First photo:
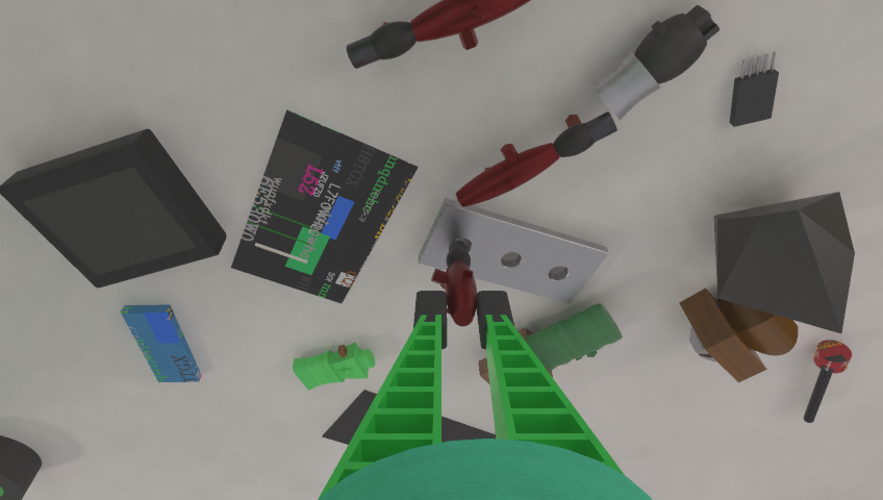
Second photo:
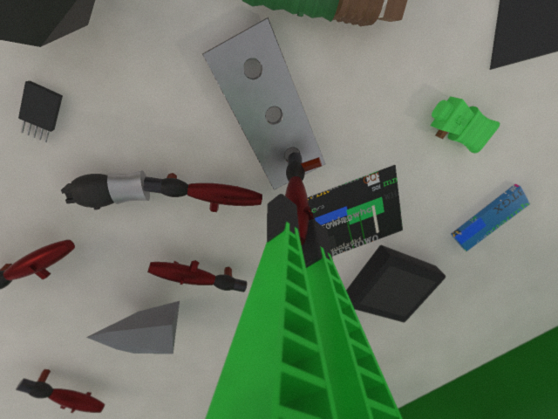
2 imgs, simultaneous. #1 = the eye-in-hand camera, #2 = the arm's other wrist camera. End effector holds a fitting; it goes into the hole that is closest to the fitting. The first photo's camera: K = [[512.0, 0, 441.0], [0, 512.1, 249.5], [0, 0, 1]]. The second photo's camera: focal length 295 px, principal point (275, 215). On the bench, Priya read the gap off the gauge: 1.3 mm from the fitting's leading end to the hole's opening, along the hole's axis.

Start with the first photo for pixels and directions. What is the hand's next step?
Tilt the fitting's tail end 18.1° further from the camera, pivoting on its tip. Move the fitting 1.8 mm to the right. Then slide it straight in.
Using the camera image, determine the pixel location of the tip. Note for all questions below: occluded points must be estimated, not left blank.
(457, 248)
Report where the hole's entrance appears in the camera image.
(461, 246)
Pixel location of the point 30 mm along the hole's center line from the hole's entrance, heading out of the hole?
(466, 293)
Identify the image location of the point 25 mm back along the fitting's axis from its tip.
(459, 271)
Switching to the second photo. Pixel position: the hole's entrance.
(292, 155)
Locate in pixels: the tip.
(295, 157)
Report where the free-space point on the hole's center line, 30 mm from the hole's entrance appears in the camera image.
(305, 175)
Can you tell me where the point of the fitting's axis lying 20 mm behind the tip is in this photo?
(295, 179)
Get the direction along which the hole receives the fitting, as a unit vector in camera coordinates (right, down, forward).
[-0.16, -0.49, 0.86]
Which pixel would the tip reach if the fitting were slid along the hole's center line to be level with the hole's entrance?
(294, 157)
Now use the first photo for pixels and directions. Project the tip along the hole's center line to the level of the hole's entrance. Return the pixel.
(457, 246)
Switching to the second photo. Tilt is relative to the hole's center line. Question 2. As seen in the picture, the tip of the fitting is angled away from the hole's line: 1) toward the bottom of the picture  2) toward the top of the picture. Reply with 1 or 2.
2
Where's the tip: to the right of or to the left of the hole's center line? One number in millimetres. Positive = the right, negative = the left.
1.4
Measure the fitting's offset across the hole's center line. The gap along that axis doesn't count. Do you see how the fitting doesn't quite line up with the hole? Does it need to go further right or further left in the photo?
It needs to go further left.
